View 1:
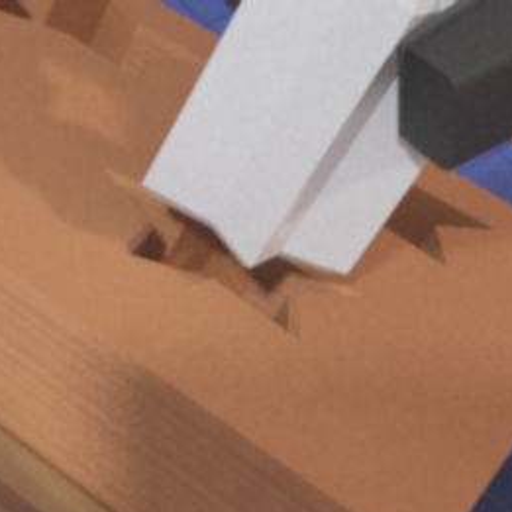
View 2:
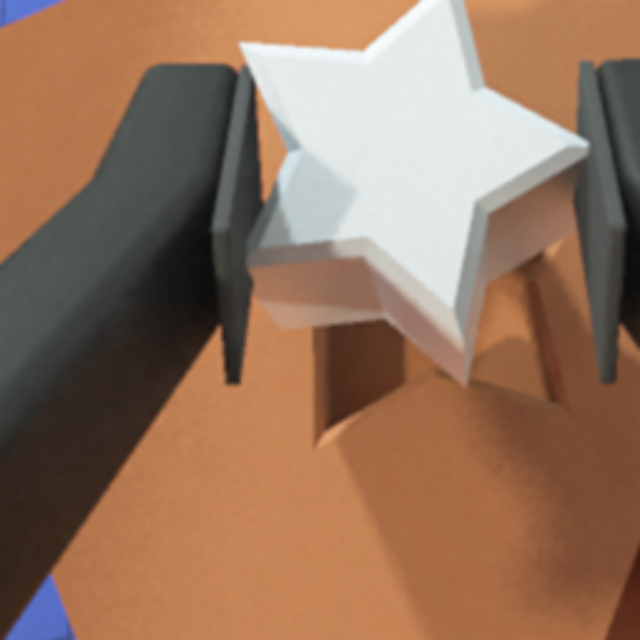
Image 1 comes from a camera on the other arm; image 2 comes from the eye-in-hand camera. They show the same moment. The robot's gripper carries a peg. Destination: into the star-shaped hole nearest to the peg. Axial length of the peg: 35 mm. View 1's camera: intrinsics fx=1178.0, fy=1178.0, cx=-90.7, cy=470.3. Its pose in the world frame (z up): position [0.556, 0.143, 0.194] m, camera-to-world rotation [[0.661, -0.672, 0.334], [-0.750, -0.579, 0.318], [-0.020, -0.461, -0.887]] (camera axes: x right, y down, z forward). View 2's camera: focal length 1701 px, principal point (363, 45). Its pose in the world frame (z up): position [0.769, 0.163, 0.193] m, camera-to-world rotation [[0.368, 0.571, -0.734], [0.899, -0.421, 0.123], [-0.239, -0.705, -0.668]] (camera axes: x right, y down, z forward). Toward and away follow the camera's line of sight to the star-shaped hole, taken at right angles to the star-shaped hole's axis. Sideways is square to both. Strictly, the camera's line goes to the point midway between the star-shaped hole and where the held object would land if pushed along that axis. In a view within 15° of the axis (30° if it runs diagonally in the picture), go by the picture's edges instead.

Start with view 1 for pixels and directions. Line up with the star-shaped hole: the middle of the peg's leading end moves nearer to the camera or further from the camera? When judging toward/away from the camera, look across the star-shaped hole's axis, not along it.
further
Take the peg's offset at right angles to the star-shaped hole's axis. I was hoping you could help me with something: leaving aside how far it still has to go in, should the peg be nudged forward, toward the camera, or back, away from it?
back
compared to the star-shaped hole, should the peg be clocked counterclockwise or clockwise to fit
counterclockwise
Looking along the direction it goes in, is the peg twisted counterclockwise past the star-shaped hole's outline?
No.
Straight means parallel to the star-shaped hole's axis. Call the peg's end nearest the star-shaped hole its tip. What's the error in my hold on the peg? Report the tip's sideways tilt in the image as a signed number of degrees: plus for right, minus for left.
-2.1°
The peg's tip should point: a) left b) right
b
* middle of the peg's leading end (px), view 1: (238, 221)
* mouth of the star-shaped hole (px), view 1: (226, 247)
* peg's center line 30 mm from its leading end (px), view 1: (370, 9)
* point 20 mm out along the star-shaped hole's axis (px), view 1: (302, 114)
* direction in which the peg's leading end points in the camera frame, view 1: [-0.35, 0.71, 0.61]
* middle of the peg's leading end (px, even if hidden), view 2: (413, 235)
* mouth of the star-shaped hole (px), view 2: (420, 258)
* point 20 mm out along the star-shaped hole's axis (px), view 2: (420, 213)
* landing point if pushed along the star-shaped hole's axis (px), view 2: (413, 245)
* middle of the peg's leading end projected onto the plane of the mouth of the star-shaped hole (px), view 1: (222, 249)
